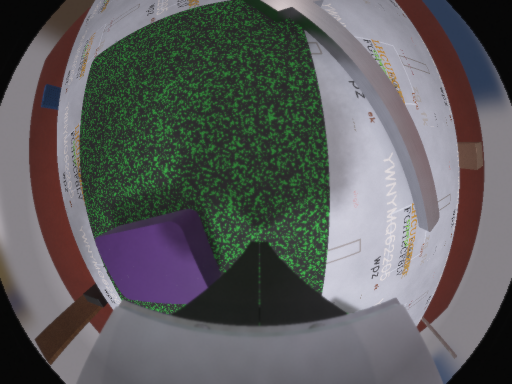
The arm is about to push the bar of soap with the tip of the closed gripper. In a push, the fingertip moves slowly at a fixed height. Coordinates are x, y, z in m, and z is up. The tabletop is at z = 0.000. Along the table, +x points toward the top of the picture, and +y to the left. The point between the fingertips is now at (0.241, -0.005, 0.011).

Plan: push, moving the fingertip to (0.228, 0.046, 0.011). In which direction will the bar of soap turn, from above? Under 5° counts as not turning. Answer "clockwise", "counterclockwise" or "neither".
neither
